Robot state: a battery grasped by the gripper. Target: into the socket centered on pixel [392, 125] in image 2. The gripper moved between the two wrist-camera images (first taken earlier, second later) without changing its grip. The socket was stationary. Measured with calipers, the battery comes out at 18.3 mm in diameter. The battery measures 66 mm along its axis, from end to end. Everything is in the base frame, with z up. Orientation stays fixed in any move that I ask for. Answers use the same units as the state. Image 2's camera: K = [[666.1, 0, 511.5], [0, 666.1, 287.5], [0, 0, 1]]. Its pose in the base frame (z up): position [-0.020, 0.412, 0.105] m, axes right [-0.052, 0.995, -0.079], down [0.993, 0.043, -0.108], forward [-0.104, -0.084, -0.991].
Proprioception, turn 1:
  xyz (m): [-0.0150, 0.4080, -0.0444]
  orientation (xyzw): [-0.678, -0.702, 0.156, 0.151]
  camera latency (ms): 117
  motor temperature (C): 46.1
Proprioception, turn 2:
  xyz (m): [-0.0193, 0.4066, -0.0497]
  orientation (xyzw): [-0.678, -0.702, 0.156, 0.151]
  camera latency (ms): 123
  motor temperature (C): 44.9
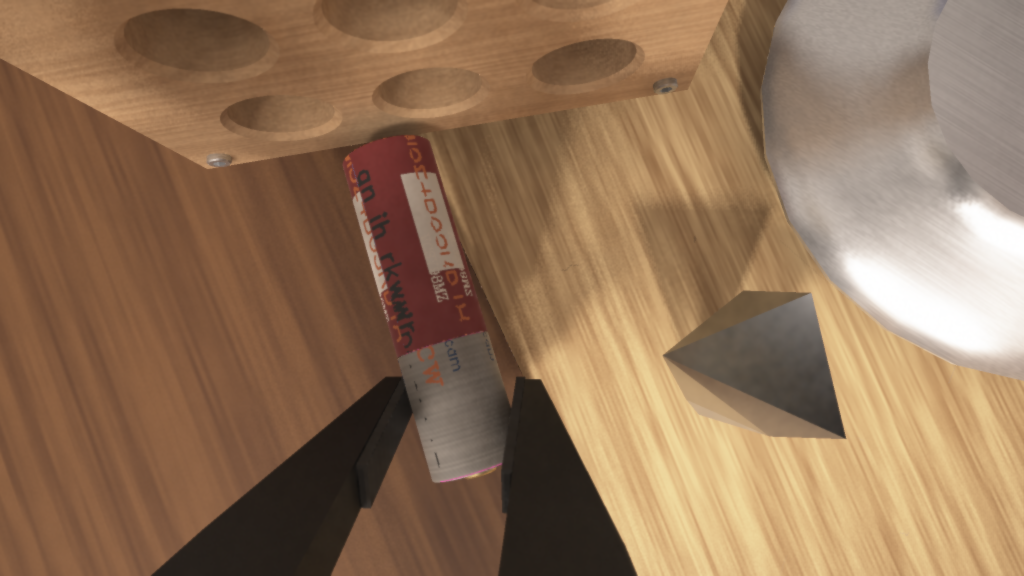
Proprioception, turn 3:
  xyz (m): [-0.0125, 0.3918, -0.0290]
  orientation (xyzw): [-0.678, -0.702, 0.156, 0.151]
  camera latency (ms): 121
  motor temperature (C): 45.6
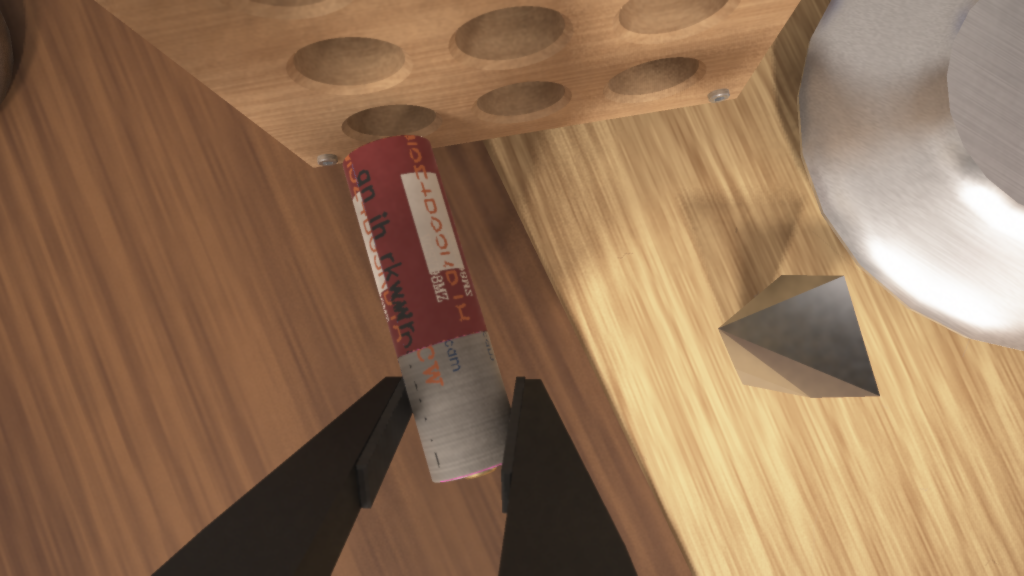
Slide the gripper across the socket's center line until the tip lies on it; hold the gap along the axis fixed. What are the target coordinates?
[-0.0126, 0.3924, -0.0354]
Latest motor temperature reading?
45.6 C
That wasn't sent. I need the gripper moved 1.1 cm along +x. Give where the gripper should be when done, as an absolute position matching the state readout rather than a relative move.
[-0.0015, 0.3918, -0.0290]
